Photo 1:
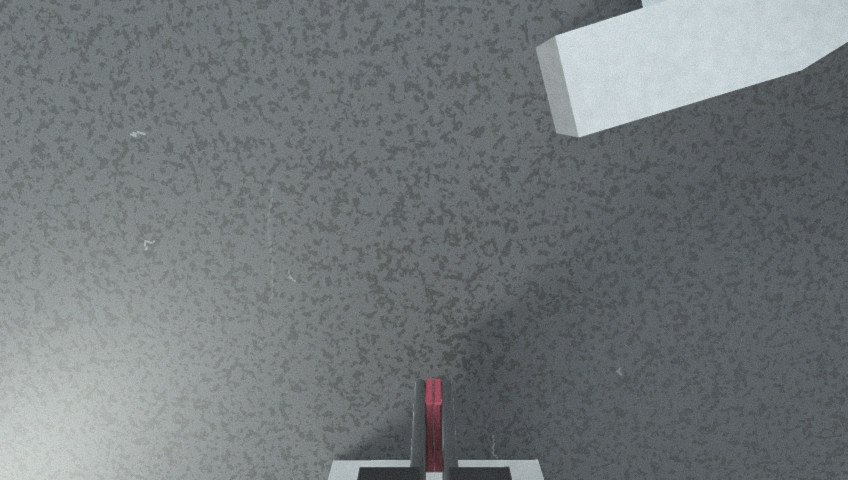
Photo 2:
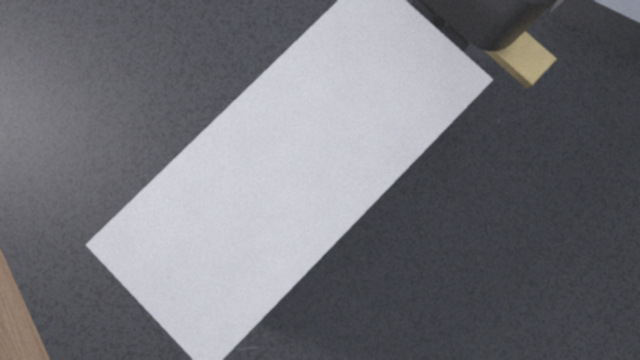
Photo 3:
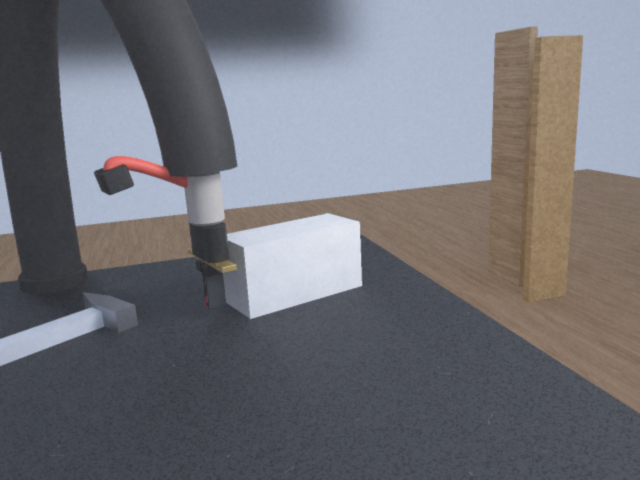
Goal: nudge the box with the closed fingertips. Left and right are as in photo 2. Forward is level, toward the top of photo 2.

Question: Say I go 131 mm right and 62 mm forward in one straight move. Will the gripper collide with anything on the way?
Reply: Yes
